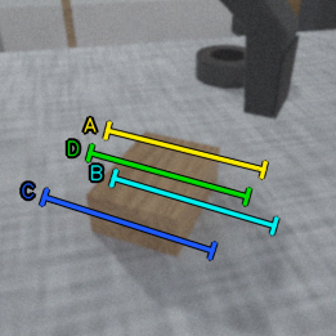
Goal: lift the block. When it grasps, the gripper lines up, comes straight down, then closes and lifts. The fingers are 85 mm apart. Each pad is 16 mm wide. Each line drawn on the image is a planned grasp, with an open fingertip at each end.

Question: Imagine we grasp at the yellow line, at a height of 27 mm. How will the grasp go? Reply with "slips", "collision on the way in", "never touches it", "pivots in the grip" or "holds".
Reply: never touches it
